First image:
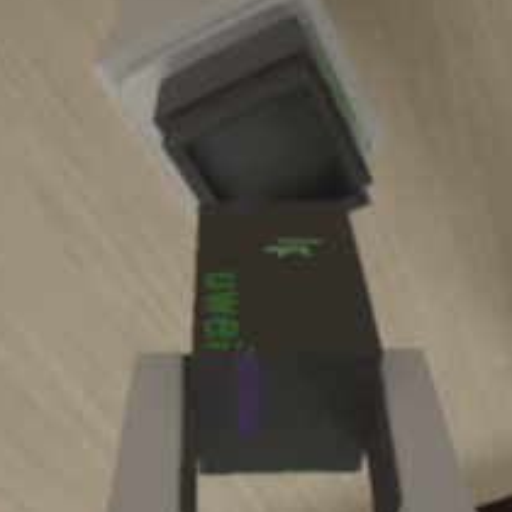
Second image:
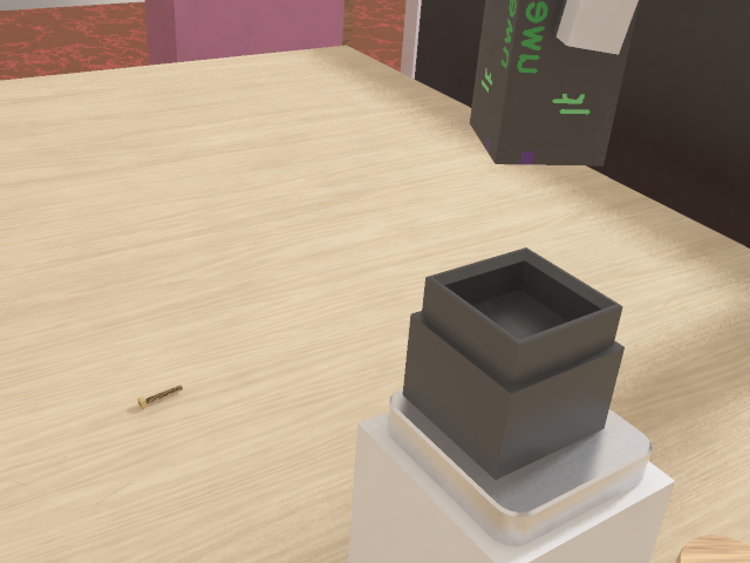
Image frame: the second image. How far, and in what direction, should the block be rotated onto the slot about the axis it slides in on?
27 degrees counterclockwise
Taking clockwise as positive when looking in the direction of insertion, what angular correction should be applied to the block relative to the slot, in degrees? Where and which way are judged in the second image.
-27°
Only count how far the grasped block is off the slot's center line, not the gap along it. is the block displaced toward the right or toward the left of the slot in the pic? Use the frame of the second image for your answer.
toward the left
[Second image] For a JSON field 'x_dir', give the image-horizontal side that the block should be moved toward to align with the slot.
right
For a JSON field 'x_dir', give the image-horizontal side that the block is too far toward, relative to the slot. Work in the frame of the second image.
left
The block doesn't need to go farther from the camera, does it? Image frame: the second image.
Yes, it does.
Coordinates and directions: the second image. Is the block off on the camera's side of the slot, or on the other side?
the camera's side
